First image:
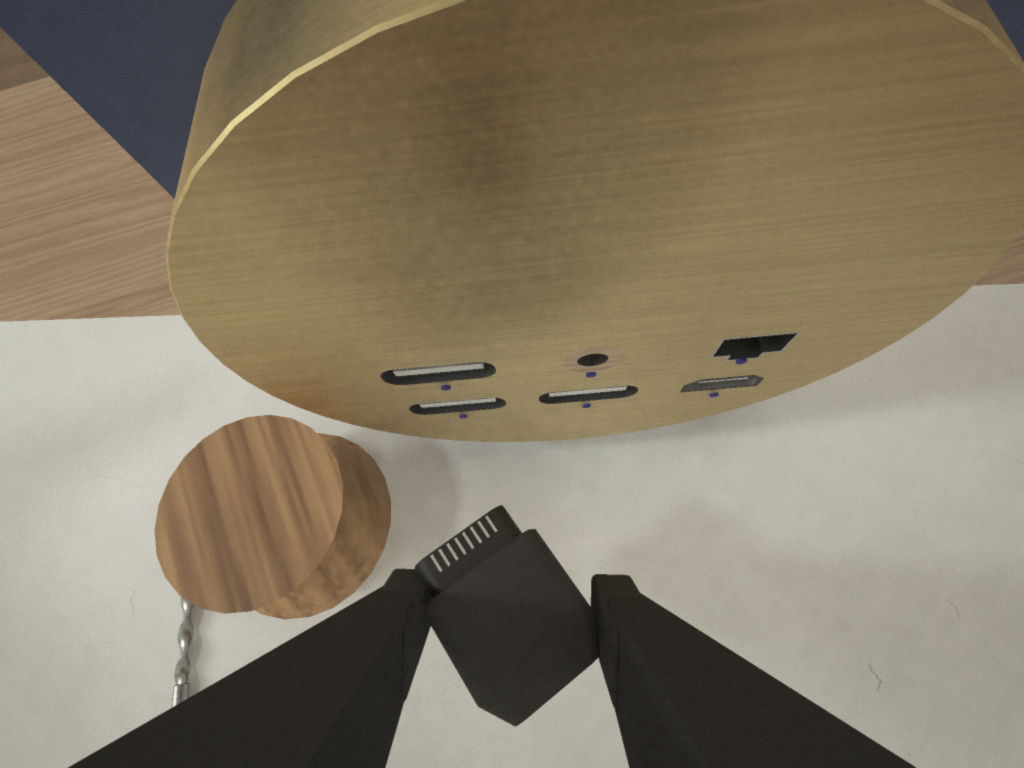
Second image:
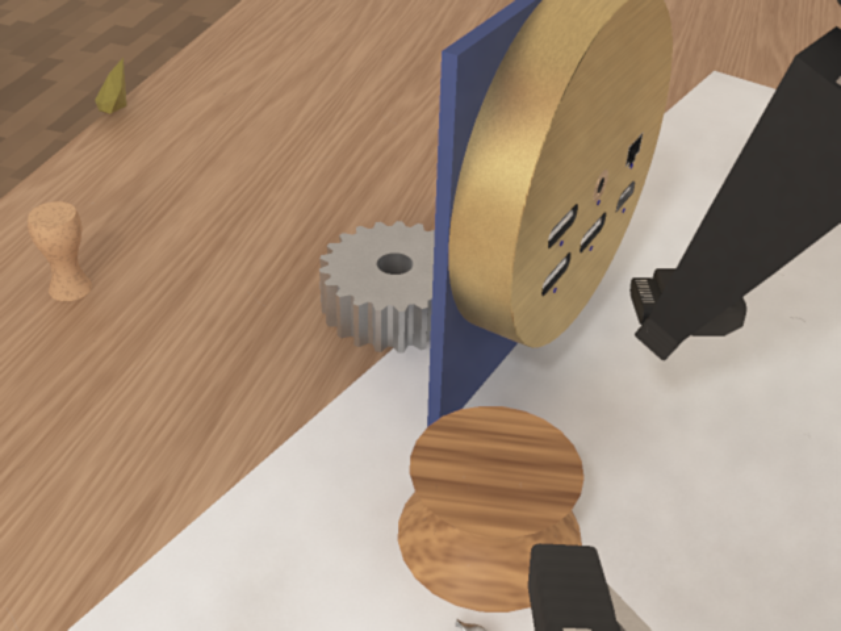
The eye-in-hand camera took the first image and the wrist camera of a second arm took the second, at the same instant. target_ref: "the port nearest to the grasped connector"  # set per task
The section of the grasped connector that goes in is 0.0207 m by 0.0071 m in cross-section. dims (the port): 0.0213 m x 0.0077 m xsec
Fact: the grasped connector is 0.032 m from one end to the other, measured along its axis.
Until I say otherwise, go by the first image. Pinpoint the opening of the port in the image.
(457,406)
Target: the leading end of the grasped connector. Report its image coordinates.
(459,535)
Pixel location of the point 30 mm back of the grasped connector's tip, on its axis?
(551,678)
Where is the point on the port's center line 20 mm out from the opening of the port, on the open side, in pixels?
(459,498)
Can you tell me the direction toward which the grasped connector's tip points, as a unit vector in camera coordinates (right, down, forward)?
[-0.58, -0.74, 0.34]
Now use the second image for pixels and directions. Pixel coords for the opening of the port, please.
(556,273)
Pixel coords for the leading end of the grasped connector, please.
(636,300)
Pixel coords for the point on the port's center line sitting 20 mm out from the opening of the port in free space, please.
(613,295)
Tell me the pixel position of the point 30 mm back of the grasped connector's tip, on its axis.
(731,302)
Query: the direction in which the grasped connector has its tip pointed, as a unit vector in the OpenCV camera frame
[-1.00, -0.02, -0.02]
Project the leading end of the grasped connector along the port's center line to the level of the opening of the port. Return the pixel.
(557,271)
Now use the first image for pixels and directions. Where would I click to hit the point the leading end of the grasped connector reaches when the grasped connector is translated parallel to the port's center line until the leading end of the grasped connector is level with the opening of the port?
(456,404)
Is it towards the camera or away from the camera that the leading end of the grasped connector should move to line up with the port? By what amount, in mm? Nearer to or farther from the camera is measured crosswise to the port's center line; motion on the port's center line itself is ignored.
away, 1 mm
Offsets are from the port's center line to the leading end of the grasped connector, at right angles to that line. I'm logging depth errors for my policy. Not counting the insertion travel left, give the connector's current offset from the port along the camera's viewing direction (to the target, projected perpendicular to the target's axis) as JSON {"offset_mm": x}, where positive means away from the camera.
{"offset_mm": -1}
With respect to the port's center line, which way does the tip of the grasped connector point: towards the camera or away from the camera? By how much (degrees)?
away, 6°
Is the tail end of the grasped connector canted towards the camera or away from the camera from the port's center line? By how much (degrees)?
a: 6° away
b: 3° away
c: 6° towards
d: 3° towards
c
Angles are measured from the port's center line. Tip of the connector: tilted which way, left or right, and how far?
31° to the left
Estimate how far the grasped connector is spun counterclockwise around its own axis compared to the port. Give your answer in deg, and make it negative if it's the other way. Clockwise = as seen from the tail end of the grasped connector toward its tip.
-6
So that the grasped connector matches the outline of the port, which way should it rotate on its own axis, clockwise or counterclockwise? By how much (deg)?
counterclockwise, 6°
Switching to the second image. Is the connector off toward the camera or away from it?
toward
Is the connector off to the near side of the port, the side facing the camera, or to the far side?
near
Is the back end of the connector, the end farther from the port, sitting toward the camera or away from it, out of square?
Away from it
